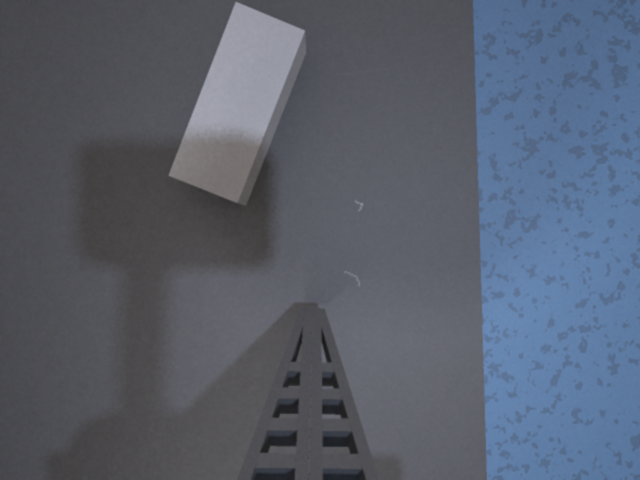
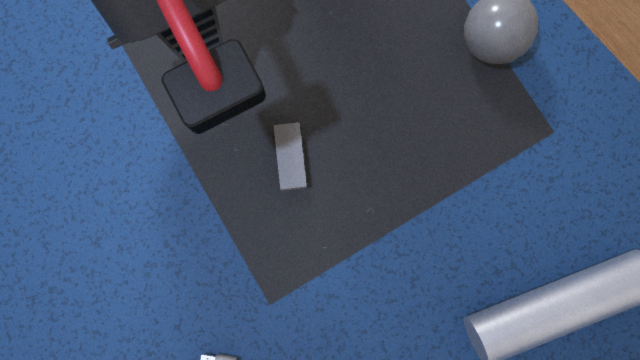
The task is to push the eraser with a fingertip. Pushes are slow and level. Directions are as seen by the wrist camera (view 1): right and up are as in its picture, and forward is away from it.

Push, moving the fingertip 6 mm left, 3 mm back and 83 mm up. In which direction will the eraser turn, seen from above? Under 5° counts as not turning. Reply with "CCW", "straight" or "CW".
CCW

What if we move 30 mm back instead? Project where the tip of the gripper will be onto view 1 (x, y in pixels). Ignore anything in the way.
(309, 341)
